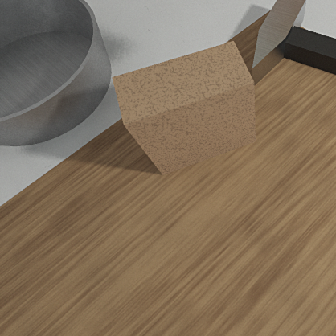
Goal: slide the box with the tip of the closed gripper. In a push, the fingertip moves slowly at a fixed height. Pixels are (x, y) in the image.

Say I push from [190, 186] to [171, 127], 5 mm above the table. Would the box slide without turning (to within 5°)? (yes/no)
no

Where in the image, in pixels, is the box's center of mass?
[194, 114]
